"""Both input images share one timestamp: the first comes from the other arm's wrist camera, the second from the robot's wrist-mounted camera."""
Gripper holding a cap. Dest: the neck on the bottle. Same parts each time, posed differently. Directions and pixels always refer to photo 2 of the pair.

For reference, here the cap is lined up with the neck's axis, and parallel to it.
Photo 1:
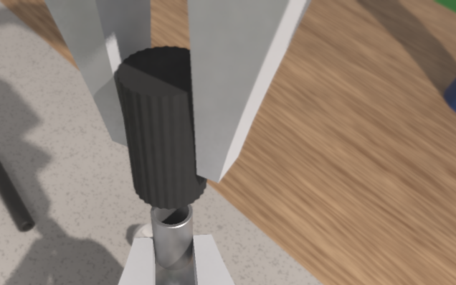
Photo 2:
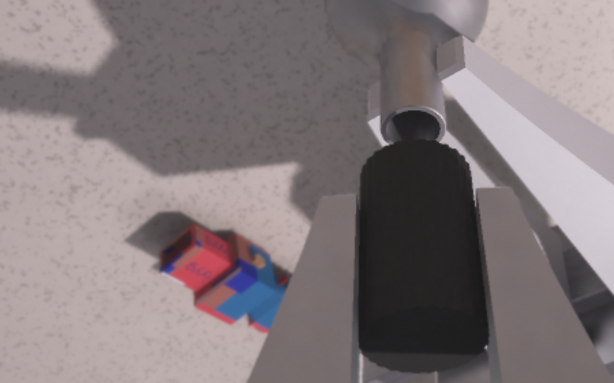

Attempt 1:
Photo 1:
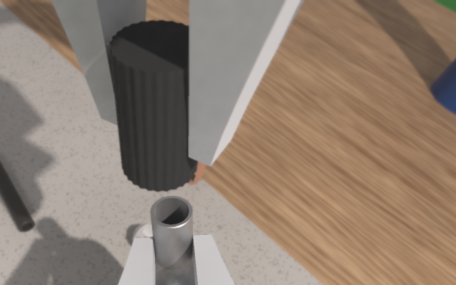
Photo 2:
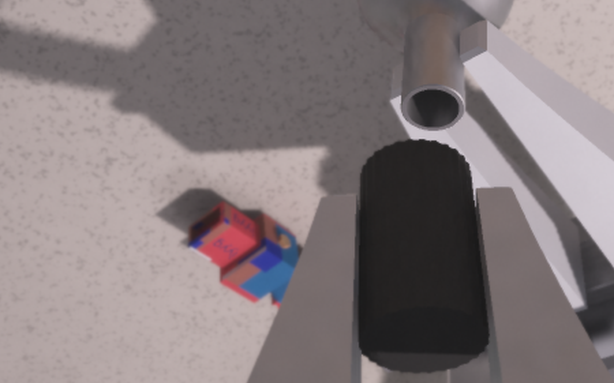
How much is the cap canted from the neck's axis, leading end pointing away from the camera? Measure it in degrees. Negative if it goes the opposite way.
0
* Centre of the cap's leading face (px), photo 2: (415, 177)
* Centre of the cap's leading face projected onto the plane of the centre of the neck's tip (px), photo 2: (418, 109)
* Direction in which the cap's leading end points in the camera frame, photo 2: [-0.05, -0.74, 0.67]

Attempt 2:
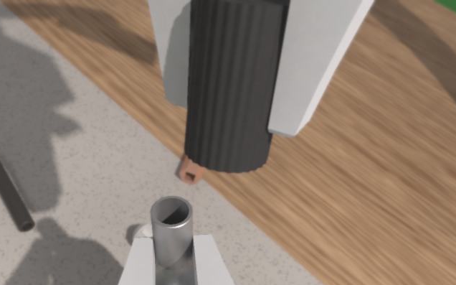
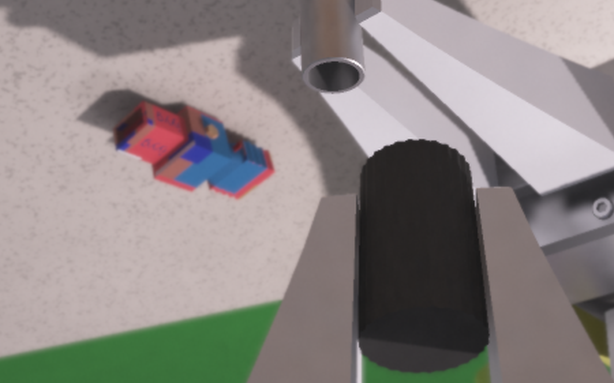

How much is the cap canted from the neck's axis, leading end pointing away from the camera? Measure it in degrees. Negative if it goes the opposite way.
14
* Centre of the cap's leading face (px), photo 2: (415, 177)
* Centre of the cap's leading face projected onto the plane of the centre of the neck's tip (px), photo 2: (403, 60)
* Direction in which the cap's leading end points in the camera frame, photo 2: [-0.05, -0.74, 0.67]

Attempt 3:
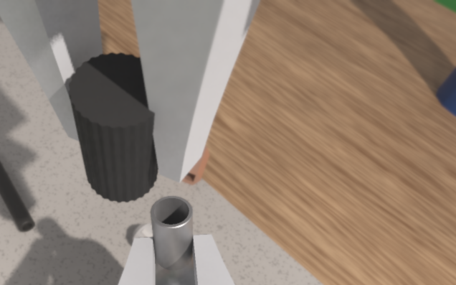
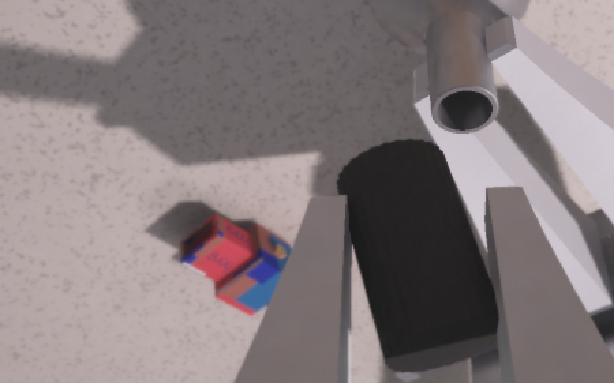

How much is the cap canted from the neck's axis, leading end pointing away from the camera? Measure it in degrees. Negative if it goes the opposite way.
-10
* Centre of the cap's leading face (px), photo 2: (391, 172)
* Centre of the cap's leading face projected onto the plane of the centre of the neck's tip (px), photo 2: (390, 125)
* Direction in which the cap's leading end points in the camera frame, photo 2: [-0.29, -0.81, 0.51]

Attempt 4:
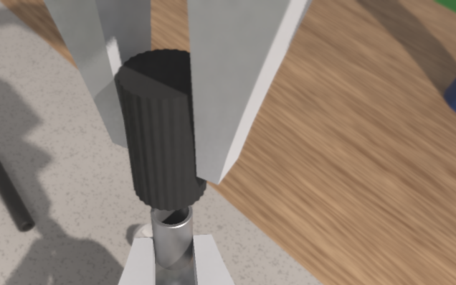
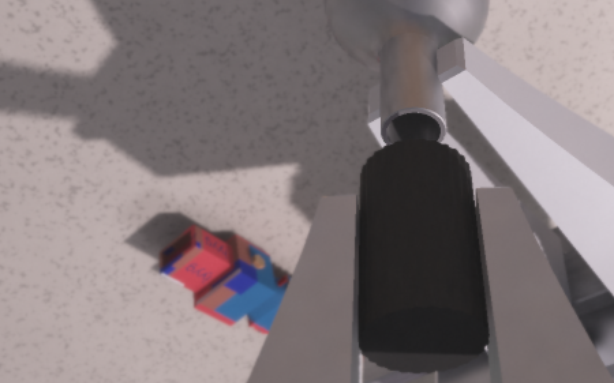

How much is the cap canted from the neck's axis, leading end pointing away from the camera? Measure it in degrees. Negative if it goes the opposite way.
0
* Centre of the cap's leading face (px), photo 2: (415, 177)
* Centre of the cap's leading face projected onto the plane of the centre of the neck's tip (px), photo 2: (413, 132)
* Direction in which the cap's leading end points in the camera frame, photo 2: [-0.05, -0.74, 0.67]

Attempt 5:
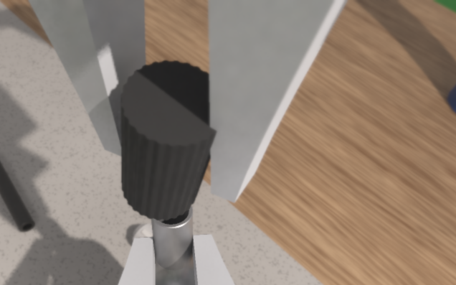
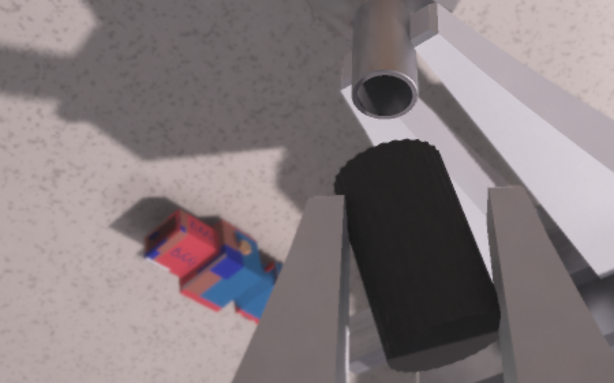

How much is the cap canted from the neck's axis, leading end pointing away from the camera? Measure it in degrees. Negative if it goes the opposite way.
-9
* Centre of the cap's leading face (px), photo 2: (387, 173)
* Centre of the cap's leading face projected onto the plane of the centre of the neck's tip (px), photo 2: (386, 114)
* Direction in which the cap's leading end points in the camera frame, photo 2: [-0.31, -0.80, 0.52]
